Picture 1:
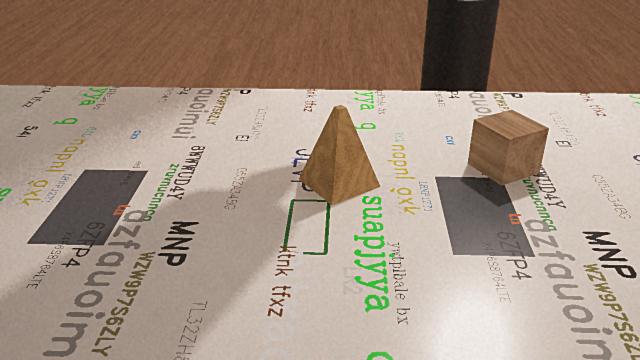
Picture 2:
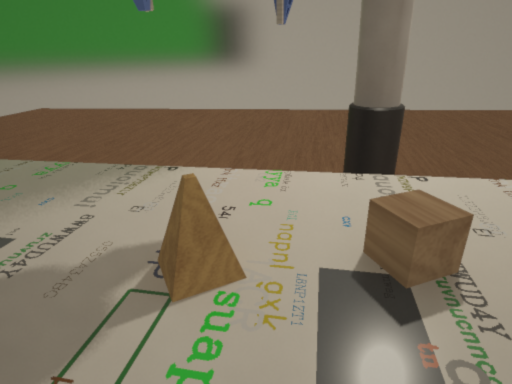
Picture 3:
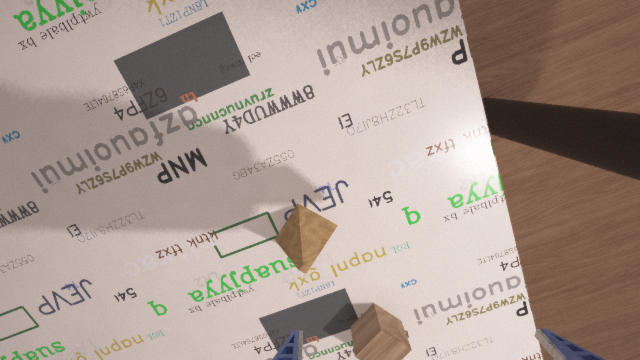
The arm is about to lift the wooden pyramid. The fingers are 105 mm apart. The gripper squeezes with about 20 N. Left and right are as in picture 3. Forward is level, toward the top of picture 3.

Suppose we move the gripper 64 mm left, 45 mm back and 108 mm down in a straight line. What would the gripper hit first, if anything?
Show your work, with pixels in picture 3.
Path of the gripper's tip: (420, 332) to (293, 278)
Height above the table: 122 mm to 14 mm
Nothing is in the way.
Answer: Nothing
